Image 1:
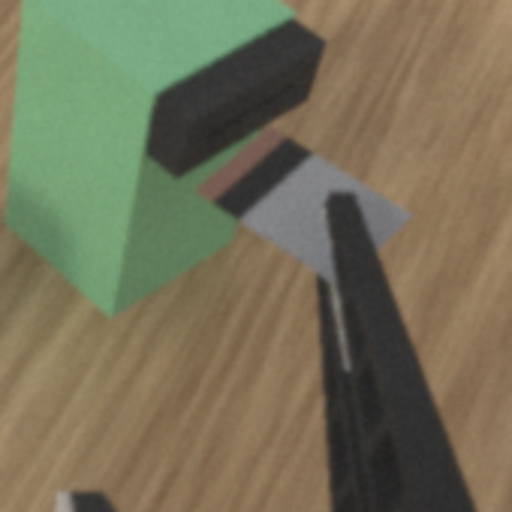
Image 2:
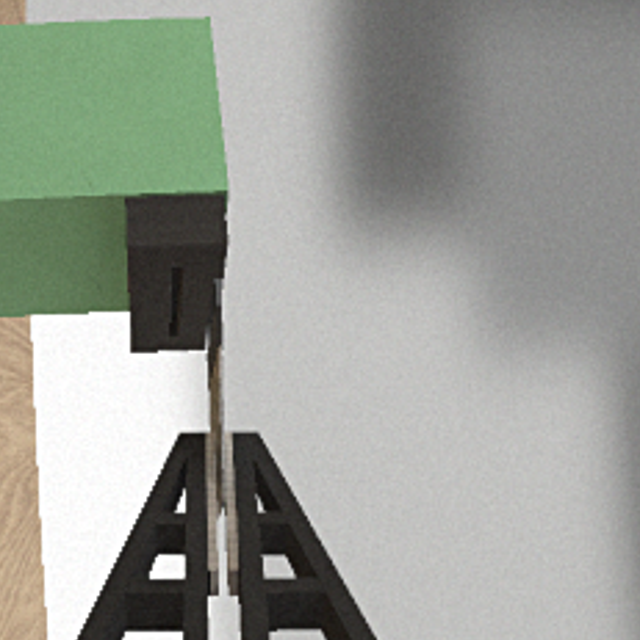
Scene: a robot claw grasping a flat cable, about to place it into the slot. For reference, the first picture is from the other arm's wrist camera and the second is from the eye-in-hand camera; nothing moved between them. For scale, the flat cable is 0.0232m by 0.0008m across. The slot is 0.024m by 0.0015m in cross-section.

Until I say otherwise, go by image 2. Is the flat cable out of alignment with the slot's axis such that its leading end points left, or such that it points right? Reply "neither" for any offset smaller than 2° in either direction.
right

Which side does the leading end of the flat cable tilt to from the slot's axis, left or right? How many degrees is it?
3° right

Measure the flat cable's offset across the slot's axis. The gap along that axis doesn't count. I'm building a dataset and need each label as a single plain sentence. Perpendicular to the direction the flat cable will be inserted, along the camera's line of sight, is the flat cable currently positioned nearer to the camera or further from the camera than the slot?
It is positioned nearer to the camera.

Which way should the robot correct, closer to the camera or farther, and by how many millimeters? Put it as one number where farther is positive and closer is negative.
+17 mm

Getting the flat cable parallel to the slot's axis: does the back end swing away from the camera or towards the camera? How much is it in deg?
8° towards

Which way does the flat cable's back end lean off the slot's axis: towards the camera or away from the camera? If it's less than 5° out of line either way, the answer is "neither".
away

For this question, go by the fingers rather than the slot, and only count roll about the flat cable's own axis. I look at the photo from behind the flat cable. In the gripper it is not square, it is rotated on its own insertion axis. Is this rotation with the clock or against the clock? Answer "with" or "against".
with

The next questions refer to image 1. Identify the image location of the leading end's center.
(233, 158)

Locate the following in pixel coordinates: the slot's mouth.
(253, 110)

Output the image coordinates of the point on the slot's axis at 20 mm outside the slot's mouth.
(331, 168)

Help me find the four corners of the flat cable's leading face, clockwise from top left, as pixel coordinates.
(196, 188), (269, 125), (268, 128), (195, 191)

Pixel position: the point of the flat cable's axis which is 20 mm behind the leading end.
(323, 216)

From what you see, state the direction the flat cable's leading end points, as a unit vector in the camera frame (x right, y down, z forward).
[-0.72, -0.57, 0.40]

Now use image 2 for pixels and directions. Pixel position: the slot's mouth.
(175, 304)

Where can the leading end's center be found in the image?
(213, 306)

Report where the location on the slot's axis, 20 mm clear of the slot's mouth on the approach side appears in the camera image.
(183, 414)

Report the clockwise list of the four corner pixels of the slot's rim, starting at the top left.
(172, 269), (181, 268), (177, 335), (169, 336)

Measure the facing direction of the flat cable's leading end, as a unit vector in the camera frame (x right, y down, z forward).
[-0.02, -0.94, 0.34]

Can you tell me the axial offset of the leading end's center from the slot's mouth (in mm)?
10

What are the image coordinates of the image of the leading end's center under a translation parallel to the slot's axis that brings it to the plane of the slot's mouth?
(208, 251)

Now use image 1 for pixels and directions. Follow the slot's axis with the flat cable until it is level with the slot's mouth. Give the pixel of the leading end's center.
(196, 129)
